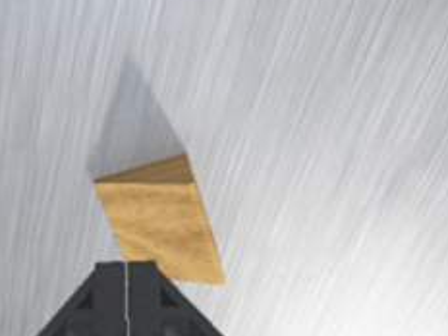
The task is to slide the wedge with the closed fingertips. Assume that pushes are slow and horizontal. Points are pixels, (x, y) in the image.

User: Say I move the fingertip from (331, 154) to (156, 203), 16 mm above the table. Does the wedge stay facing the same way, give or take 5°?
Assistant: No
